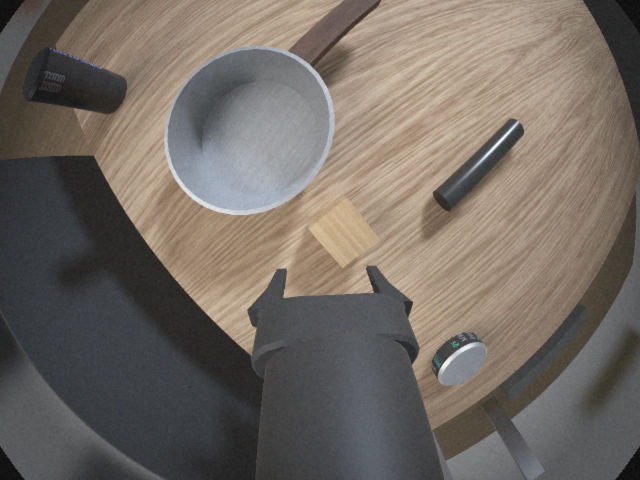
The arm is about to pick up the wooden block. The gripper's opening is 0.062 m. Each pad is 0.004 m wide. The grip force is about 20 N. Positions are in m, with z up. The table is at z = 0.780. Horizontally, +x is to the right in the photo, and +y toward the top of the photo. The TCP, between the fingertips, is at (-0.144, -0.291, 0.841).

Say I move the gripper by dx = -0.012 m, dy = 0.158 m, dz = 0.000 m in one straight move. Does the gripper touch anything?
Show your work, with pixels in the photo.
Path of the gripper's tip: (326, 269) to (310, 62)
Height above the table: 0.061 m to 0.061 m
Nothing is in the way.
Answer: No
